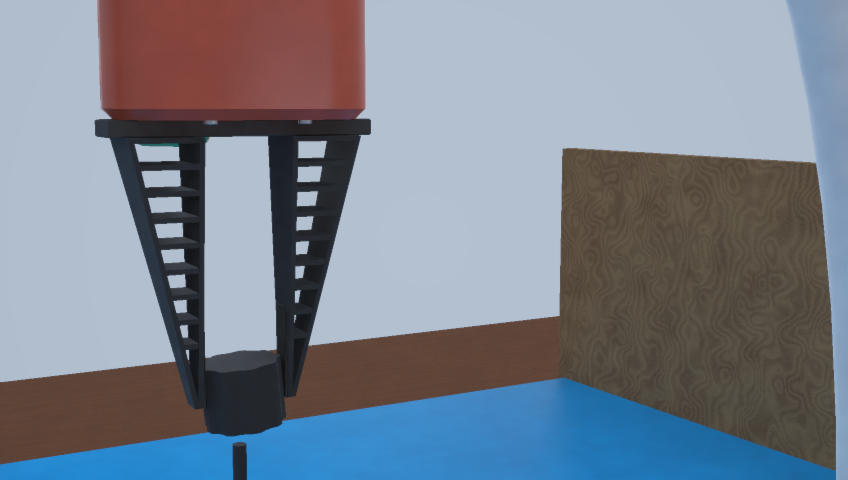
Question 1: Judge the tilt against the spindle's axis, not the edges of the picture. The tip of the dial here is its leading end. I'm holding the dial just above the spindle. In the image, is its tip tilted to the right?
Yes
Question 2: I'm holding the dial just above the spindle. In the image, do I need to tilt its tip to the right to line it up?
No
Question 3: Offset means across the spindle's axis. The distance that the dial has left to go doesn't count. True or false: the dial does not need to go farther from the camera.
False
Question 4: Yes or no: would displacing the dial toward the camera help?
No
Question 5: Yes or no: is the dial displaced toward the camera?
Yes
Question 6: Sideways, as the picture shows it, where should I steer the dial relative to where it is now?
Further left
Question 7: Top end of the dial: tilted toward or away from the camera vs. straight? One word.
toward
